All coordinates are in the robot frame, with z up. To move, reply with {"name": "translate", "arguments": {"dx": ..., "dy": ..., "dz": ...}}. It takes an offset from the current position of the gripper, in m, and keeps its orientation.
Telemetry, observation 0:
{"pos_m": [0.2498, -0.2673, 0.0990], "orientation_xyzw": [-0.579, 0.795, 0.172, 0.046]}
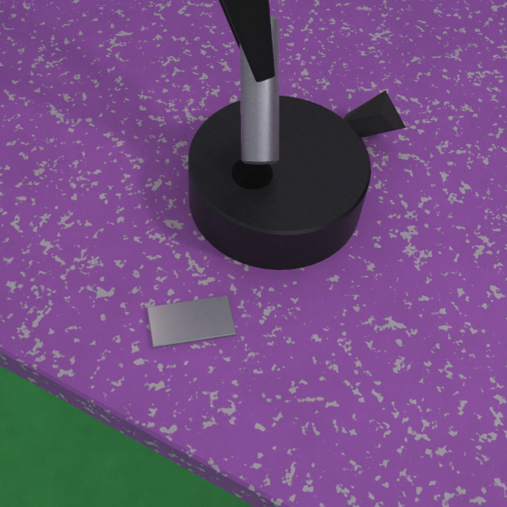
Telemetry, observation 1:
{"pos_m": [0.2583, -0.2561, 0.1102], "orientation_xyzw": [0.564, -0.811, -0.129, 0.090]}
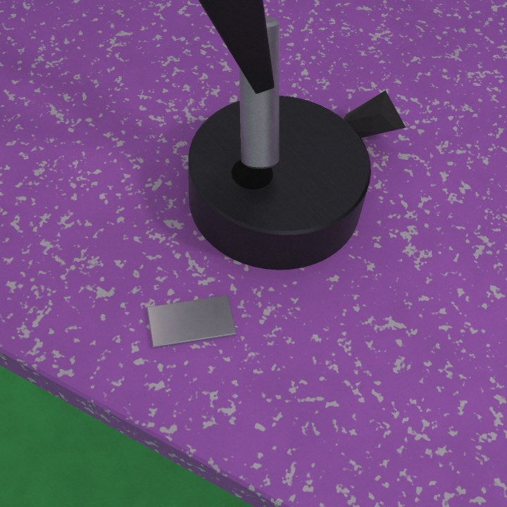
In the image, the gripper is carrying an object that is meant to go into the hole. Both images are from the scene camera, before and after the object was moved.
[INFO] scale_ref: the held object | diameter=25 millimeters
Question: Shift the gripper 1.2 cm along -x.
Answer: {"name": "translate", "arguments": {"dx": -0.0120, "dy": 0.0000, "dz": 0.0000}}

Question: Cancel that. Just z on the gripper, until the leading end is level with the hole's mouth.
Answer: {"name": "translate", "arguments": {"dx": 0.0000, "dy": 0.0000, "dz": -0.0131}}

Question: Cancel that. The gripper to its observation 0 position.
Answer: {"name": "translate", "arguments": {"dx": -0.0085, "dy": -0.0112, "dz": -0.0112}}
